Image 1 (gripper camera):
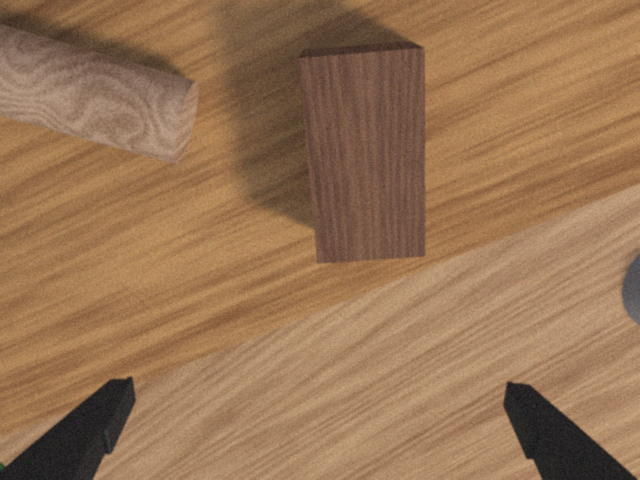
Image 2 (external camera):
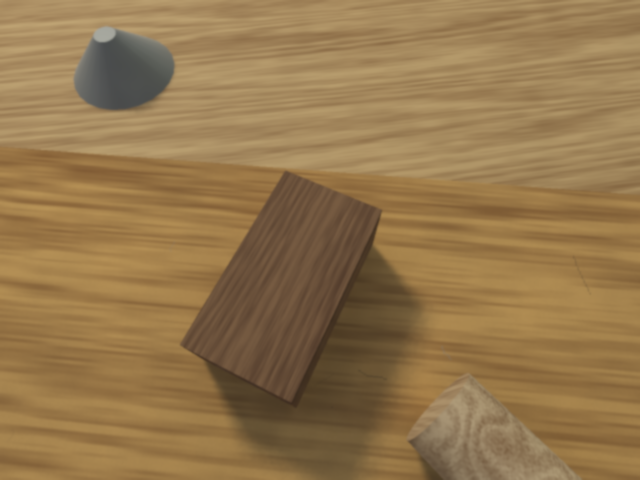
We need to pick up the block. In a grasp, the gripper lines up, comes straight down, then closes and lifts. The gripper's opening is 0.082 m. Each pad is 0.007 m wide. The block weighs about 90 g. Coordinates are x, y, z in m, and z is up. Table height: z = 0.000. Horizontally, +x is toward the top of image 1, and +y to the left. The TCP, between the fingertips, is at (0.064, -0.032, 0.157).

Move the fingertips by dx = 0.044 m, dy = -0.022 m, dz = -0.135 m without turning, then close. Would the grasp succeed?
Yes
